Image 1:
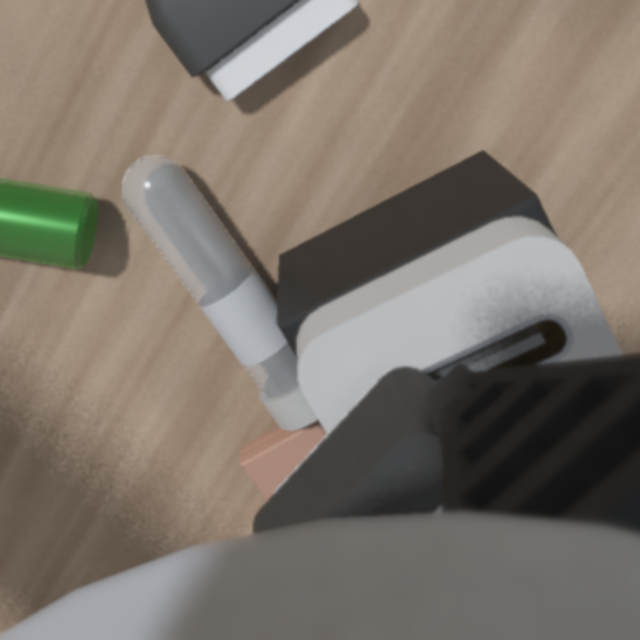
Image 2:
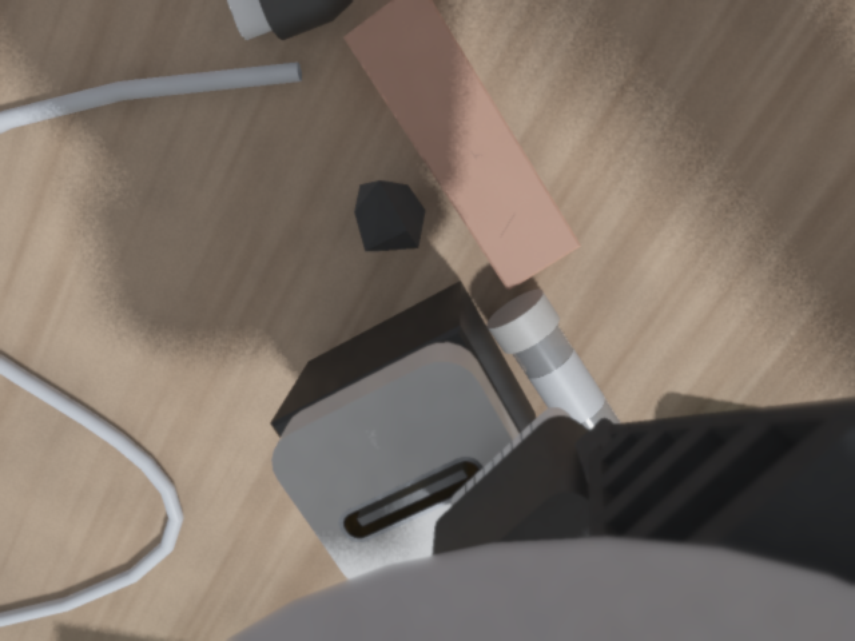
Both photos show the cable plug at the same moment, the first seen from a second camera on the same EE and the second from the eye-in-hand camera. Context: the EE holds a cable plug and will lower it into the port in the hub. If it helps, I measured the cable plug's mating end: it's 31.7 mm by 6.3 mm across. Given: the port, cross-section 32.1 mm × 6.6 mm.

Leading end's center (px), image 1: [343, 443]
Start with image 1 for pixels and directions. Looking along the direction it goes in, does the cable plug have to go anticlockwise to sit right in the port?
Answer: No
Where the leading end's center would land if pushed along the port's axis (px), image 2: [508, 454]
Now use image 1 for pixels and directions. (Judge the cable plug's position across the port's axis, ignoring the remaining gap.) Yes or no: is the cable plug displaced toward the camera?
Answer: No
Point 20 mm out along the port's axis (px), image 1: [500, 441]
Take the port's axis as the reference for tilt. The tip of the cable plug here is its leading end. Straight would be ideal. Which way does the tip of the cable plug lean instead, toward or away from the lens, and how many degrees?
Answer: Away from the lens, 5.4°
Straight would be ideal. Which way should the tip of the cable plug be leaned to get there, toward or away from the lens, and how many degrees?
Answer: Toward the lens, 5.4°
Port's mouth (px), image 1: [469, 374]
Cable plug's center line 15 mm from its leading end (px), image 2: [513, 514]
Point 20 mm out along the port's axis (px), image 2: [402, 564]
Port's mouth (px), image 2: [411, 500]
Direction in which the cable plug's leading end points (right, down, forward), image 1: [0.03, -0.20, 0.98]
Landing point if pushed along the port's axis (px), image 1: [342, 433]
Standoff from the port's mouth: 3 mm
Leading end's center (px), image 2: [509, 462]
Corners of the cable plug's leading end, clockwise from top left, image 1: [394, 360], [424, 384], [294, 522], [265, 499]
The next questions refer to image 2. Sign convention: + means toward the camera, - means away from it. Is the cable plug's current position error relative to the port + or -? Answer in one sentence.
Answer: The error is +.
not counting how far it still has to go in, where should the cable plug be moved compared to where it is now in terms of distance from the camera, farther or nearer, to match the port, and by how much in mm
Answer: farther, 11 mm
